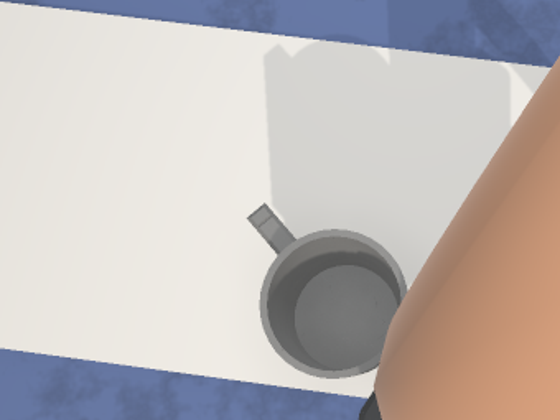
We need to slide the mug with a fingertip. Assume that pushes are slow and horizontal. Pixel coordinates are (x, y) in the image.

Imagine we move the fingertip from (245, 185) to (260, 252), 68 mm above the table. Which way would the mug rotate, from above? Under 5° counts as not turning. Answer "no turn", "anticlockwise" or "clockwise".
anticlockwise
